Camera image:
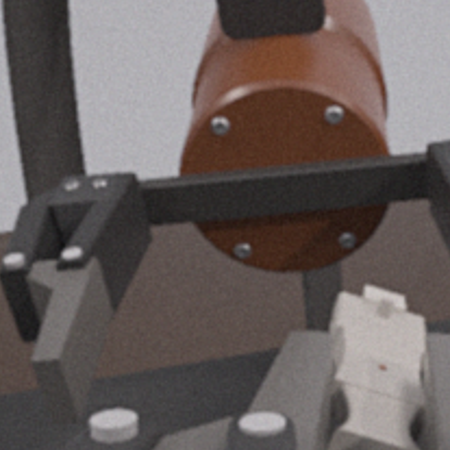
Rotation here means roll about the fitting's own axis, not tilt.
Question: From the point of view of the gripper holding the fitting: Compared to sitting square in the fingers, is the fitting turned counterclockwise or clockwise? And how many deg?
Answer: clockwise, 17°

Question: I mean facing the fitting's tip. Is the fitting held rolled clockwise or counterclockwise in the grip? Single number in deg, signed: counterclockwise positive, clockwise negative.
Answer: 17

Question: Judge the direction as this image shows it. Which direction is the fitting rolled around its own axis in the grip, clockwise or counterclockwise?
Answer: clockwise

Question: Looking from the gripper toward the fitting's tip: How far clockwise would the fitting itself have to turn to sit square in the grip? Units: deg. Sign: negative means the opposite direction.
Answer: -17
